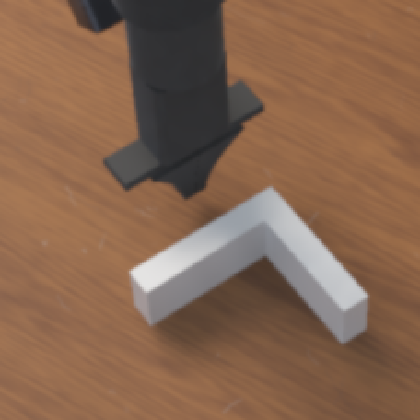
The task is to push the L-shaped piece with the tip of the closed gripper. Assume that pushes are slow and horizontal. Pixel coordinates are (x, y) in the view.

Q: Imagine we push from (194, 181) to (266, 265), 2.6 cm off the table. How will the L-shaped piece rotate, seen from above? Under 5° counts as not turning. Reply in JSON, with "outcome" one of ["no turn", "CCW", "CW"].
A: {"outcome": "no turn"}
